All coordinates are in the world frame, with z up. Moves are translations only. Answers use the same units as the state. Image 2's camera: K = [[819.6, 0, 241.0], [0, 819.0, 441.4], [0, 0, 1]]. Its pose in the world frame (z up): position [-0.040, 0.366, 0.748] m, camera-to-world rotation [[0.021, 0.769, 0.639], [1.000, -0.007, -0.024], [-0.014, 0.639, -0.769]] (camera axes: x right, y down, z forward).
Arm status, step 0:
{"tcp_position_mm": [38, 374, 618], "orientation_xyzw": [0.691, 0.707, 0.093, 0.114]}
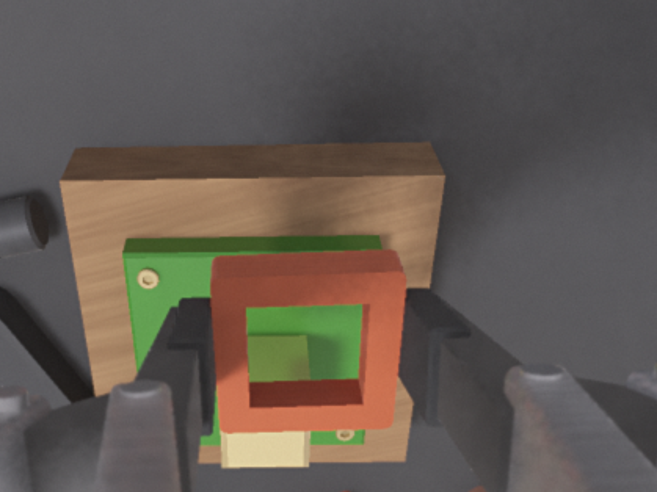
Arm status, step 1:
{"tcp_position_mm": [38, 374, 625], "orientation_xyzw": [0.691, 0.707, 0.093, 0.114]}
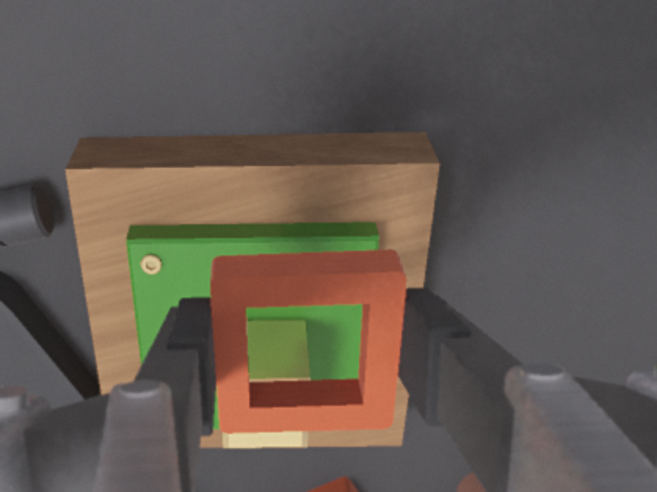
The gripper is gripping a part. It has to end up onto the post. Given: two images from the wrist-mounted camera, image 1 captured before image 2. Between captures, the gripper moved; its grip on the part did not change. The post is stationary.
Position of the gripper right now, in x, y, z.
[38, 374, 625]
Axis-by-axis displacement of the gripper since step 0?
[0, 0, 7]
